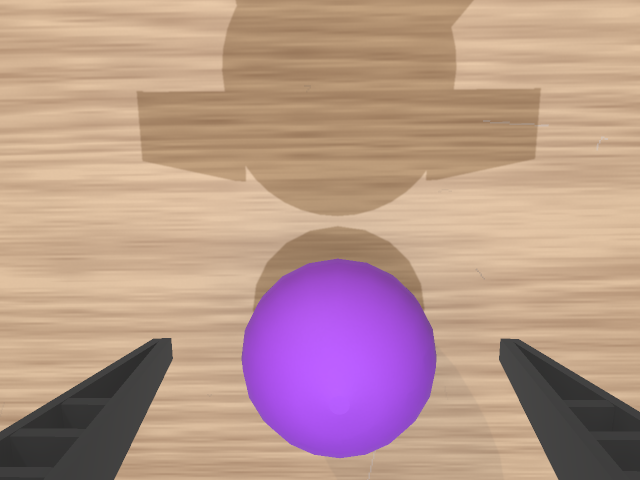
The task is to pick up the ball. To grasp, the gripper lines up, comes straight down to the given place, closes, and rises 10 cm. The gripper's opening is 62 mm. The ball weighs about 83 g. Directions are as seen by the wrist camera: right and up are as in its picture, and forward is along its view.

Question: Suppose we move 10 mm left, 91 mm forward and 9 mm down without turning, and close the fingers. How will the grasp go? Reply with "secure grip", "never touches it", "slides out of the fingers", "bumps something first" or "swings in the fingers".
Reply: bumps something first

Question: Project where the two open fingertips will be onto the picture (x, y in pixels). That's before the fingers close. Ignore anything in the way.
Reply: [207, 328] and [390, 328]

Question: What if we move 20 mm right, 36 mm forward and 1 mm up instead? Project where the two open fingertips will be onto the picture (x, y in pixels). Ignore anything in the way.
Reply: [286, 317] and [536, 317]

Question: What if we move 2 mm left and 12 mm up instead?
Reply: [159, 285] and [486, 285]
